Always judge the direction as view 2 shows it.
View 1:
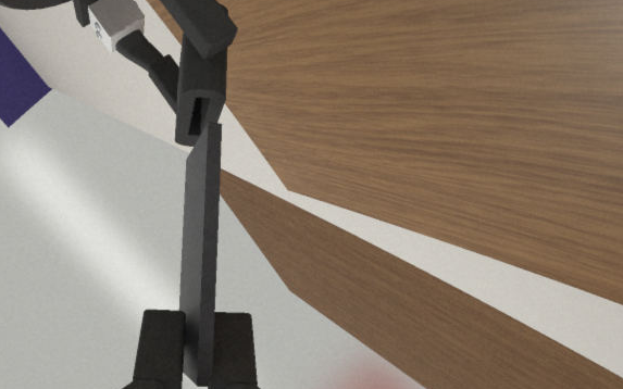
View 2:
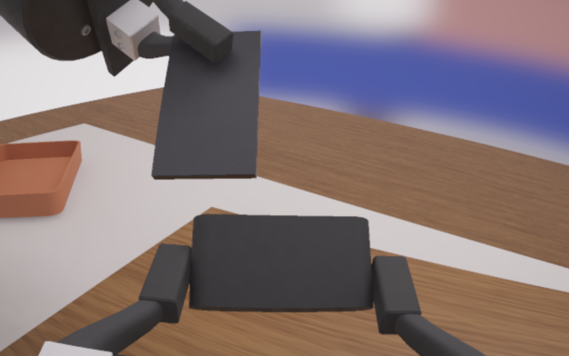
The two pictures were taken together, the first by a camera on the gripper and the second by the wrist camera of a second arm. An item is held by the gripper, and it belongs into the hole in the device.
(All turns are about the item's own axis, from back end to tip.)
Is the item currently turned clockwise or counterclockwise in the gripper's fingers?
Counterclockwise
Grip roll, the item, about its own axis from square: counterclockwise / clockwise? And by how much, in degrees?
Counterclockwise, 10°
